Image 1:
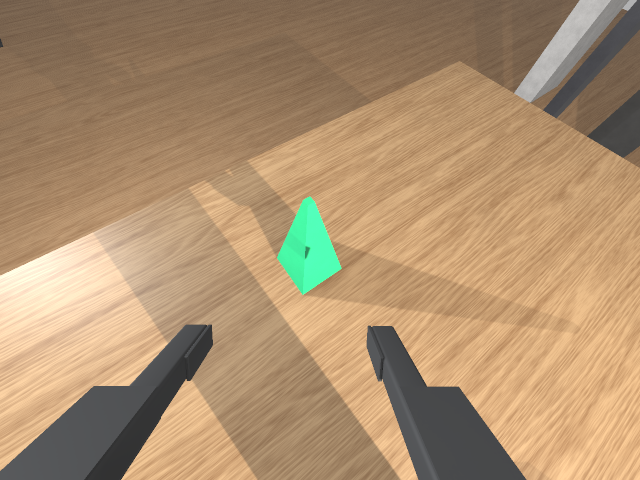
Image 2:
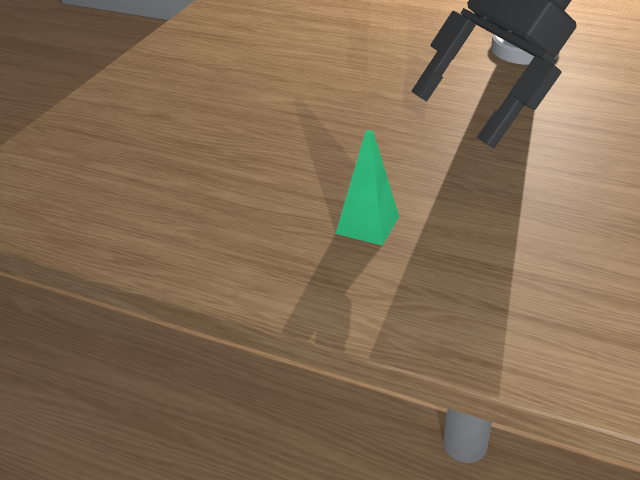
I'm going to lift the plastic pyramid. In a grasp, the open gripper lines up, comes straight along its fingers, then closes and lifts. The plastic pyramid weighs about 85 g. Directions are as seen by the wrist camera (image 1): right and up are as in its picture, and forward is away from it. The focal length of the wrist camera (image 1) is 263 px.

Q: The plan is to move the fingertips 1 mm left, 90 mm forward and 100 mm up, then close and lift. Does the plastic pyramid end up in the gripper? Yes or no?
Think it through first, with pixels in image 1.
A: Open fingertips: (252, 187) and (348, 189)
Their height above the table: 65 mm
Way in: clear.
The fingers overlap it by 60 mm from their tips.
They only catch its edge, so the first finger pushes it aside.
Answer: No

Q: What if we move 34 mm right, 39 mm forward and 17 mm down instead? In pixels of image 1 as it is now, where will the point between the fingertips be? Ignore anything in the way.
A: (345, 339)

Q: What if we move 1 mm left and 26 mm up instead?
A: (288, 288)

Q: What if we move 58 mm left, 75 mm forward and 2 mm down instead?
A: (232, 305)

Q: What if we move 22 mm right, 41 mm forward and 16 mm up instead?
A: (327, 291)
